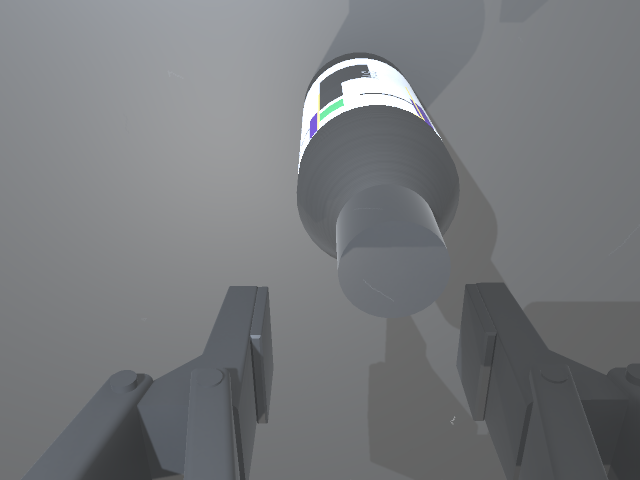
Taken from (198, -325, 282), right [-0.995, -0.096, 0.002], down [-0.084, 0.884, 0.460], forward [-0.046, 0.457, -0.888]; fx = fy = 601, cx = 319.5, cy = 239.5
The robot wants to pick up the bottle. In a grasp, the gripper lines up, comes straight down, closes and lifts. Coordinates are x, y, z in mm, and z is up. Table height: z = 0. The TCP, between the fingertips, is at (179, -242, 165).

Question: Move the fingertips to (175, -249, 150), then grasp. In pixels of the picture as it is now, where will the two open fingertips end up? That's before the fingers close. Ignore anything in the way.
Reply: (293, 274) and (470, 272)

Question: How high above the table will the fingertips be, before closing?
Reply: 150 mm

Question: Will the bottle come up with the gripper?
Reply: Yes.

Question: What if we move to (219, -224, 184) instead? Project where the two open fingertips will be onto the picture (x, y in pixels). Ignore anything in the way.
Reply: (80, 433) and (284, 430)

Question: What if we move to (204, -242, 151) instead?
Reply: (178, 290) and (354, 287)

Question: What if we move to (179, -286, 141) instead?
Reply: (288, 120) and (476, 118)

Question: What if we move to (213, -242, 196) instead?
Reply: (79, 411) and (316, 408)
